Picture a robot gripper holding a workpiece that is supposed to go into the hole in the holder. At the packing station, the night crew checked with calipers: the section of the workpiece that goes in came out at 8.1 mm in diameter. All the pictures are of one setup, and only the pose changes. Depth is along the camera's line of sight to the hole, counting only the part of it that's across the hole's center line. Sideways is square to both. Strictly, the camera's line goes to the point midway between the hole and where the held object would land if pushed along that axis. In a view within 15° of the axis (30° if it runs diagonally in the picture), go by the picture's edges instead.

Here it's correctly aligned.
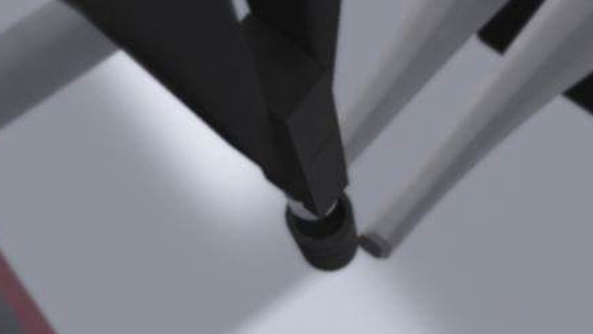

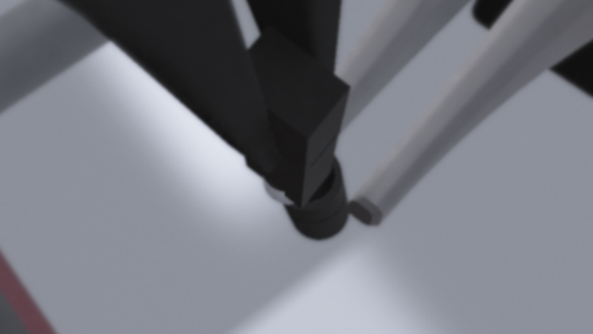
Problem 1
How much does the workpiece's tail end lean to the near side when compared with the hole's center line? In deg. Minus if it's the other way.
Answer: 7
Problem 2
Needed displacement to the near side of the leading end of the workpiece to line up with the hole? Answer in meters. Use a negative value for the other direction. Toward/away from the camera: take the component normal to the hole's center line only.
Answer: -0.0020
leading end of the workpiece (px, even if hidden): (288, 179)
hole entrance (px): (307, 176)
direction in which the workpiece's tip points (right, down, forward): [-0.12, 0.18, 0.98]

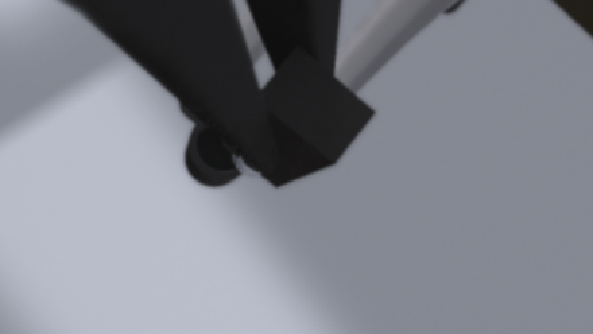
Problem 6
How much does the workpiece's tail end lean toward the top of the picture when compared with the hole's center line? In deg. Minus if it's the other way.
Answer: 0
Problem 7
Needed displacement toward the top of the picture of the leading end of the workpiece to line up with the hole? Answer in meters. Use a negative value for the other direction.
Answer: 0.0026
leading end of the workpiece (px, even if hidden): (257, 153)
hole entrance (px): (224, 144)
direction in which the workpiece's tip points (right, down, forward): [-0.27, 0.05, 0.96]

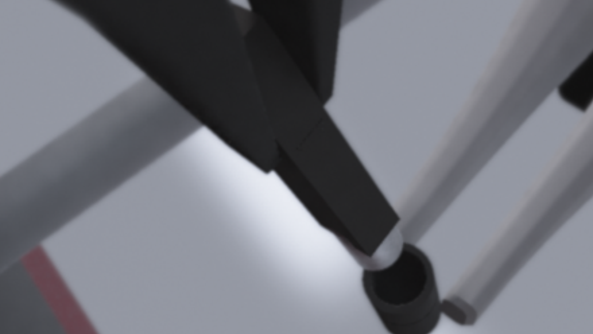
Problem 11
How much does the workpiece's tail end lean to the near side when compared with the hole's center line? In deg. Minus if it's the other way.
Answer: -16
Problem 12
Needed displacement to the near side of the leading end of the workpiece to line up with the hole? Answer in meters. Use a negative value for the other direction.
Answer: 0.0027
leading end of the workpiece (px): (378, 247)
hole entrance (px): (397, 277)
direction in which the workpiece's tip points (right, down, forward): [0.33, 0.50, 0.80]

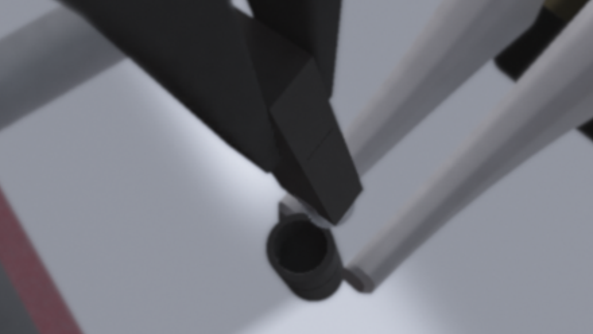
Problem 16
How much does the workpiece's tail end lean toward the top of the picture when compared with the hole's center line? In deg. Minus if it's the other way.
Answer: 2
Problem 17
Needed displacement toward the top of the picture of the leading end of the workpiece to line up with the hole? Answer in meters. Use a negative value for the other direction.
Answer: -0.0043
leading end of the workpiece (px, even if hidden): (330, 204)
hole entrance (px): (300, 246)
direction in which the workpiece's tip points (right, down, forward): [0.09, 0.31, 0.95]

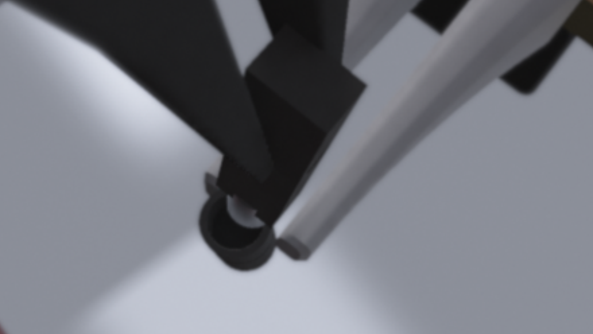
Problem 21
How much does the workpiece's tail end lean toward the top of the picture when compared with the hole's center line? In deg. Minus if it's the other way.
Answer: 5
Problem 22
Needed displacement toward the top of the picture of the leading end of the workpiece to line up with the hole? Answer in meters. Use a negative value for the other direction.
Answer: -0.0019
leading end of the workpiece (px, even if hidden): (252, 202)
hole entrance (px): (235, 221)
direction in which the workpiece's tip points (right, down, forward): [-0.26, 0.26, 0.93]

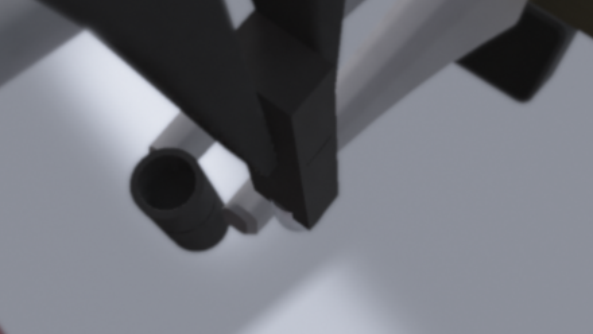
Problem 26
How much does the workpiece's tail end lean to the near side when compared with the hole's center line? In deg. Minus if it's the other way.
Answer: -1
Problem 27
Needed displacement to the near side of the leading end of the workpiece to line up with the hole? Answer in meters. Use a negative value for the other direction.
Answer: -0.0148
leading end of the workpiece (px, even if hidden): (299, 208)
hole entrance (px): (166, 182)
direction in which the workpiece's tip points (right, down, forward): [-0.05, 0.31, 0.95]

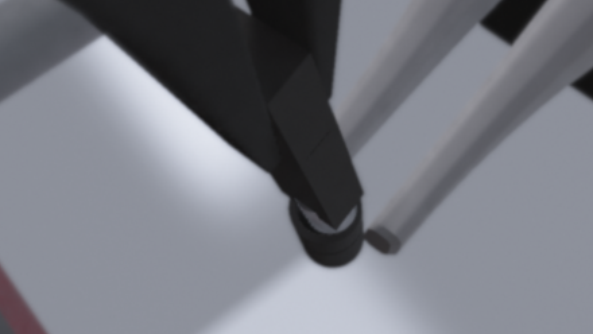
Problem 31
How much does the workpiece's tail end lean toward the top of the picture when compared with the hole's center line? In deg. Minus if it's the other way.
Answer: 5
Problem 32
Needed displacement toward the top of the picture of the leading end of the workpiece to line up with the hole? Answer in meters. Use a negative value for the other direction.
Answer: 0.0010
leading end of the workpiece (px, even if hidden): (331, 209)
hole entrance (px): (325, 207)
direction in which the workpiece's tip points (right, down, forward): [0.10, 0.33, 0.94]
